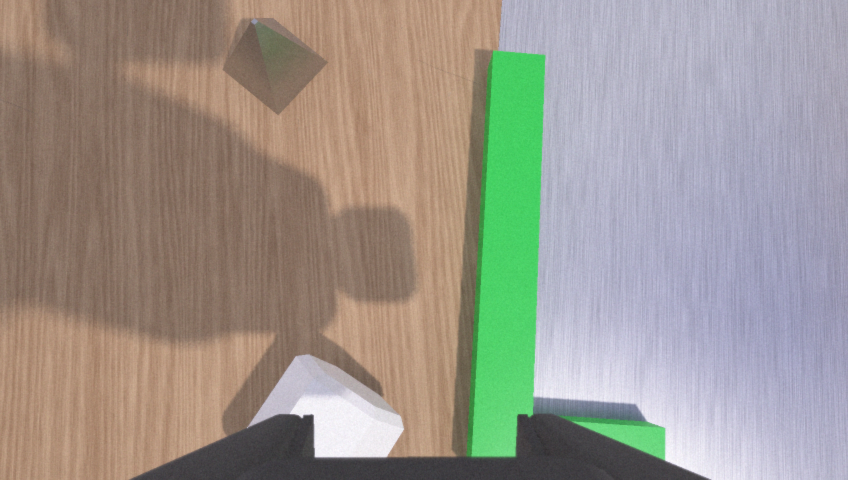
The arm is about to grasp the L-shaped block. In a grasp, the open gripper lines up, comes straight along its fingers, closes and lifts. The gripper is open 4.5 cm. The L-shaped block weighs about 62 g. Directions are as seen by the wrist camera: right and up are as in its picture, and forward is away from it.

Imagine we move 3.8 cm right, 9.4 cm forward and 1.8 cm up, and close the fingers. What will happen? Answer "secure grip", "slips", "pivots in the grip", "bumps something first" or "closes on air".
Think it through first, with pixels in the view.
Open fingertips: (459, 304) and (572, 304)
Their height above the table: 0.5 cm
Way in: clear.
The fingers overlap it by 1.2 cm from their tips.
Width at the pads: 2.1 cm
Once gripped, the pads press on it head-on.
Weight: about 62 g
Center of mass: (525, 296)
The pads can hold that.
Answer: secure grip
